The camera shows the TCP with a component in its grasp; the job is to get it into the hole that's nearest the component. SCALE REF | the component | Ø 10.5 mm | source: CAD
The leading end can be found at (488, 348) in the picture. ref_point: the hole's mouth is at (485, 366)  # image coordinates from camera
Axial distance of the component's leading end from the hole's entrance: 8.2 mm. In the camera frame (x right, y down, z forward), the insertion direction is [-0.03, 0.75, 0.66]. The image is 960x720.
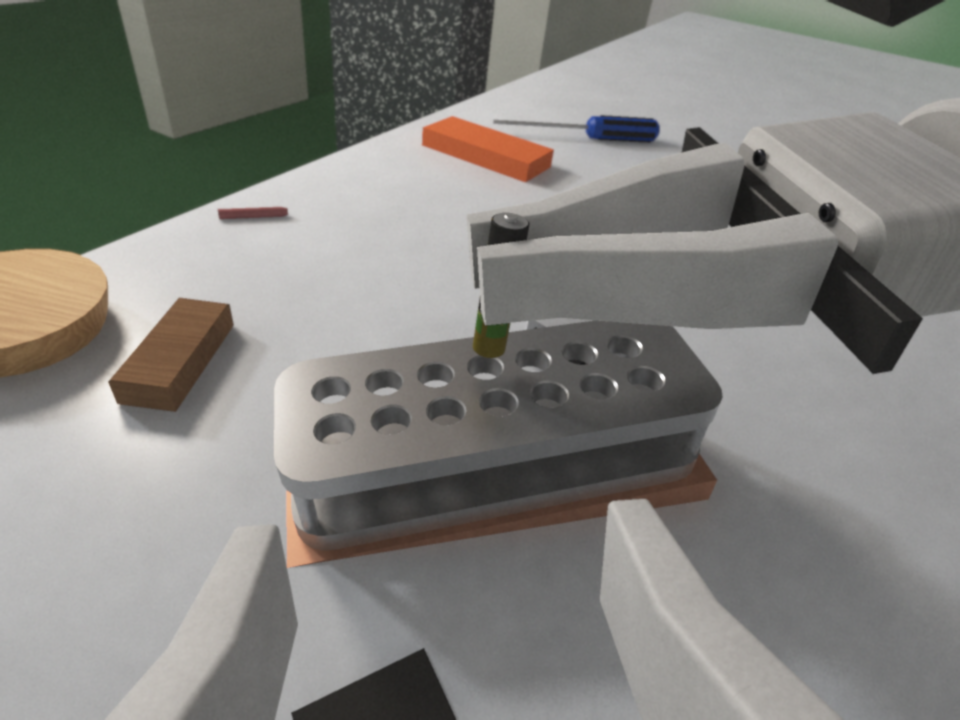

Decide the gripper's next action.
Tilt the component's rear end 5 degrees to the left and 3 degrees toward the viewer, pivoting on its leading end. Shift the component 1 mm to the left and 1 mm away from the viewer. Then push it straight in.
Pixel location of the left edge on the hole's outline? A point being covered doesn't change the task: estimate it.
(468, 366)
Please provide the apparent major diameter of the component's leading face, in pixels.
32 px
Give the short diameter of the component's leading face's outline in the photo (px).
19 px
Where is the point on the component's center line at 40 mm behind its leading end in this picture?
(508, 233)
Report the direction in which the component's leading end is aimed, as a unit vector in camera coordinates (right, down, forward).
[-0.13, 0.77, 0.62]
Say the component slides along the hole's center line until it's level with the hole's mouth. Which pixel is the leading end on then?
(487, 368)
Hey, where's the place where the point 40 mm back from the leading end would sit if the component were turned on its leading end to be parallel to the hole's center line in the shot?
(494, 235)
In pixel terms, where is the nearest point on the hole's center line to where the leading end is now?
(486, 347)
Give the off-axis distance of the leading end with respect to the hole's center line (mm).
1 mm
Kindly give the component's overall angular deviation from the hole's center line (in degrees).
6 degrees
